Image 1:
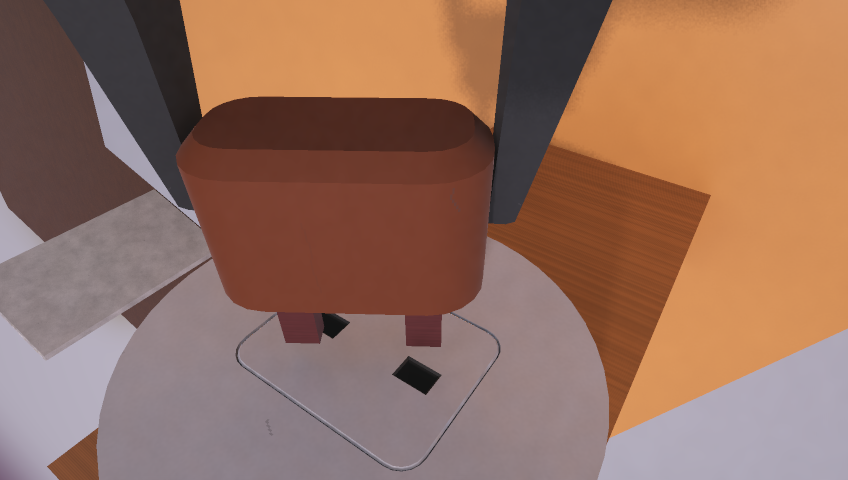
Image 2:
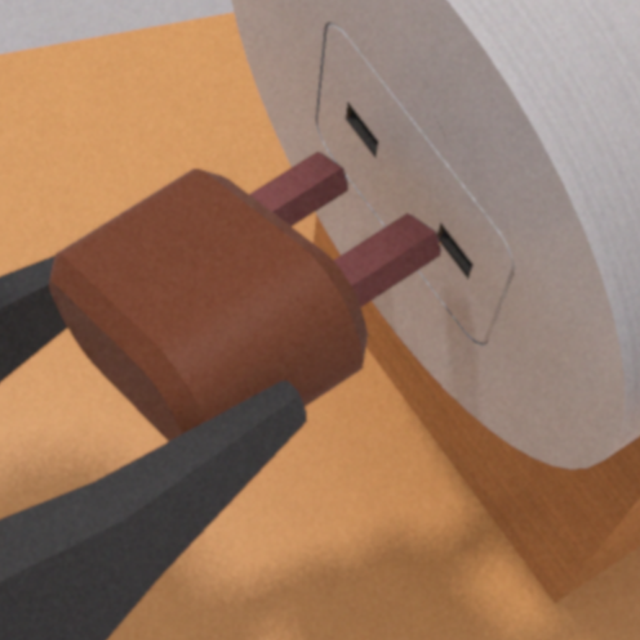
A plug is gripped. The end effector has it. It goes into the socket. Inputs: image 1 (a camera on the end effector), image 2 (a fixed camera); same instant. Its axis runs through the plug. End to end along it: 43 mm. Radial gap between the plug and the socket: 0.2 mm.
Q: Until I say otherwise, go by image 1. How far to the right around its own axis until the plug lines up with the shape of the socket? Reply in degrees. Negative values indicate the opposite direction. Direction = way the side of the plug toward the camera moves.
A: -32
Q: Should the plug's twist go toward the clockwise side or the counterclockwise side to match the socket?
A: clockwise
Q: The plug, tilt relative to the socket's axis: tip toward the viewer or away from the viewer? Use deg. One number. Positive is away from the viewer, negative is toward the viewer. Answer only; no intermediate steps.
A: 0
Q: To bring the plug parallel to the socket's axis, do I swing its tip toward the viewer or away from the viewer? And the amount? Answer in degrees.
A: 0°
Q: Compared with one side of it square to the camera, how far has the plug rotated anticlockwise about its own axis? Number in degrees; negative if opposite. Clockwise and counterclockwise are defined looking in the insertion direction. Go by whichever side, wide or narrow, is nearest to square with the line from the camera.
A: -13
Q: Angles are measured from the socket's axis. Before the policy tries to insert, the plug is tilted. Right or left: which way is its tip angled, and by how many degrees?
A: Right, 2 degrees
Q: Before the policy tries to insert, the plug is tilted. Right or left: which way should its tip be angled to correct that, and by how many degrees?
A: Left, 2 degrees
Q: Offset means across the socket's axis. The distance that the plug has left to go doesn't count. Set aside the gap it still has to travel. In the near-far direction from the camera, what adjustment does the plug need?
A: Move it farther from the camera.
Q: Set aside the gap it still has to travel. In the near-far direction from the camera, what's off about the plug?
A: It's too near the camera.
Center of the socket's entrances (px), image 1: (370, 347)
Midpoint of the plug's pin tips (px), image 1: (364, 338)
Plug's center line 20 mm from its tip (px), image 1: (354, 256)
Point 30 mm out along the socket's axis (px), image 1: (362, 223)
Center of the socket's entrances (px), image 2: (407, 189)
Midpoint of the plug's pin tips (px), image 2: (380, 199)
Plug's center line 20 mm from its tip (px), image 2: (260, 275)
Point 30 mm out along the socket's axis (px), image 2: (225, 301)
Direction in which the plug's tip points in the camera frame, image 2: [0.82, -0.54, 0.20]
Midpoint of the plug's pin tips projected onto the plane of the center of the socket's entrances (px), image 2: (407, 182)
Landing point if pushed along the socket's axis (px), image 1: (365, 353)
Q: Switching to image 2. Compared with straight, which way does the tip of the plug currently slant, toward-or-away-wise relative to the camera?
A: Away from the camera
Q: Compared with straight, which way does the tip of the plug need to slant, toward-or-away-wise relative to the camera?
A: Toward the camera
